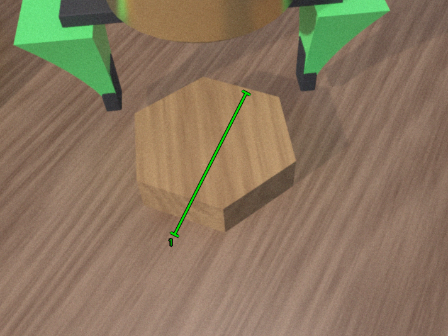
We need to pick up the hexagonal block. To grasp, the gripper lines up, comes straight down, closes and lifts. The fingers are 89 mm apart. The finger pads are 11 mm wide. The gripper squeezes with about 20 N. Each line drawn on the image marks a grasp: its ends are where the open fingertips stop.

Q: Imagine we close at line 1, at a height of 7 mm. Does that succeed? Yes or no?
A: Yes
